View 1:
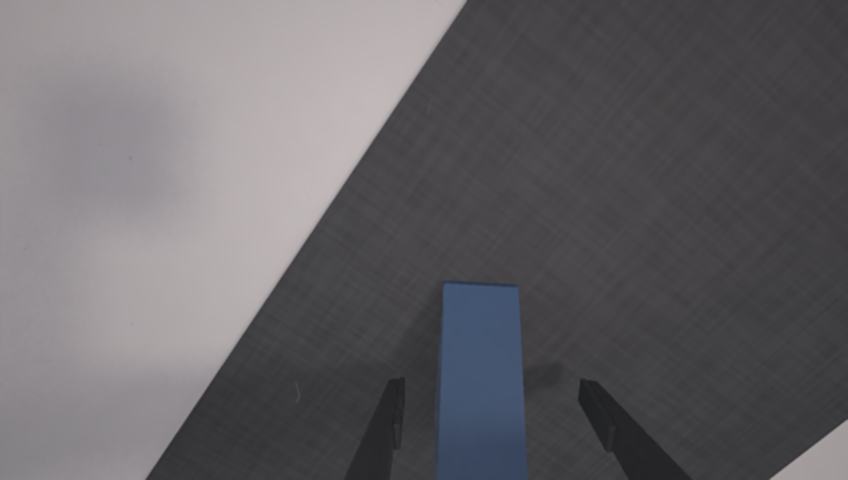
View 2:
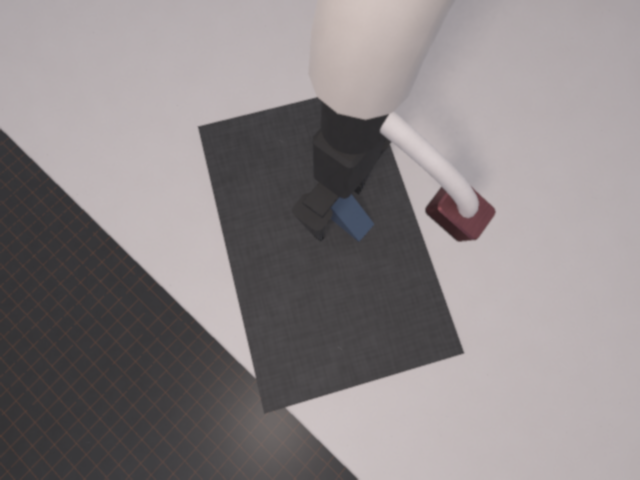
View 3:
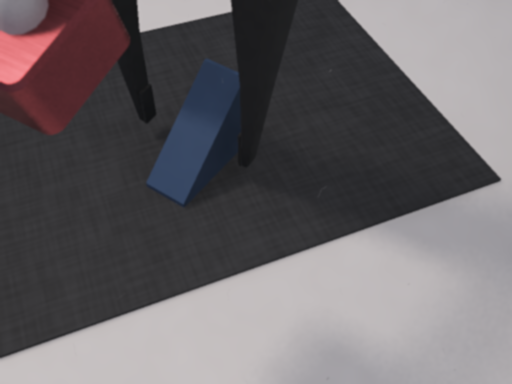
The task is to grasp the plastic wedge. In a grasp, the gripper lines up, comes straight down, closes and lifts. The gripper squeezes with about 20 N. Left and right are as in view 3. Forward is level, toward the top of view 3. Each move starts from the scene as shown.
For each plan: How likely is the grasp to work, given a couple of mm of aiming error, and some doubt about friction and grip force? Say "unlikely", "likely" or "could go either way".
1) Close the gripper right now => likely
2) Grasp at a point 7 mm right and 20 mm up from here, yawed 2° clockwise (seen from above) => likely
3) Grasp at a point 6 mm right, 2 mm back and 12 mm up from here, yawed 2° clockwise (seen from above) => likely
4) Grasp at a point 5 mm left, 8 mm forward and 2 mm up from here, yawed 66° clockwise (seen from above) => unlikely
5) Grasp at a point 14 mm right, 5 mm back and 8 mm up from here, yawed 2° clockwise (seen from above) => likely
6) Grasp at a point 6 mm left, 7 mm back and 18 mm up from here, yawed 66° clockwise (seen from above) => unlikely
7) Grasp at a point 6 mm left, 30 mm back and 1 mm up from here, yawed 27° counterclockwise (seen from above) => unlikely
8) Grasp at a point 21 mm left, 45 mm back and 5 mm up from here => unlikely
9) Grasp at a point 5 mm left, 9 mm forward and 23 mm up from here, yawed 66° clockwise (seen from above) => unlikely
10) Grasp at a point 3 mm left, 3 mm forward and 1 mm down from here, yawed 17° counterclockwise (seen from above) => likely
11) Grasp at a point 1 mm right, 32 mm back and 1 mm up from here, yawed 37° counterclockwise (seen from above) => unlikely
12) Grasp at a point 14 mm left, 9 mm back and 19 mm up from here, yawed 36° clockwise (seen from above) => unlikely
